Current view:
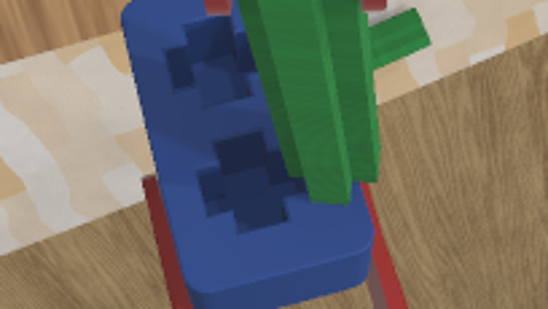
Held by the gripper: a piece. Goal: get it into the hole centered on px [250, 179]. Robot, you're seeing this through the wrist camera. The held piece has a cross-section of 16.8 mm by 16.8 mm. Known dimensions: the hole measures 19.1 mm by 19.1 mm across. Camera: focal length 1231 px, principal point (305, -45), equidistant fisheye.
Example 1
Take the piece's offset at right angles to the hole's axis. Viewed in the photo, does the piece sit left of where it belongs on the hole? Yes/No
No
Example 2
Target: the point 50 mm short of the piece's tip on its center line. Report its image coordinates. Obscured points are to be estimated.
(311, 44)
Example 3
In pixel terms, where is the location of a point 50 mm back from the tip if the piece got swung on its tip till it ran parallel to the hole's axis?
(340, 37)
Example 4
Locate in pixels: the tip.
(335, 162)
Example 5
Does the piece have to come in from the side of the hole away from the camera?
Yes
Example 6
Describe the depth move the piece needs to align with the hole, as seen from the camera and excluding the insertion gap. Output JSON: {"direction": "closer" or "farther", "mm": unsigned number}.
{"direction": "closer", "mm": 2.5}
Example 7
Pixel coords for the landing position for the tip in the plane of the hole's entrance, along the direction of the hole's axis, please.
(335, 164)
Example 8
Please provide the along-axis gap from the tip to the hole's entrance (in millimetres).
1.0 mm
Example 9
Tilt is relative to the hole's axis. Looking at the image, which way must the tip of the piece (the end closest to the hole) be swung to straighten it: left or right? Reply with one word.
left
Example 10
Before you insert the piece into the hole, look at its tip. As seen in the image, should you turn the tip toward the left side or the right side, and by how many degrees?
The left side, 5.1 degrees
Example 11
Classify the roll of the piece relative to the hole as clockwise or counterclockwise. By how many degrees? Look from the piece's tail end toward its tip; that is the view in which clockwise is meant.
clockwise, 22.4°
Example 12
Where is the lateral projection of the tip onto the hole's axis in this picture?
(249, 177)
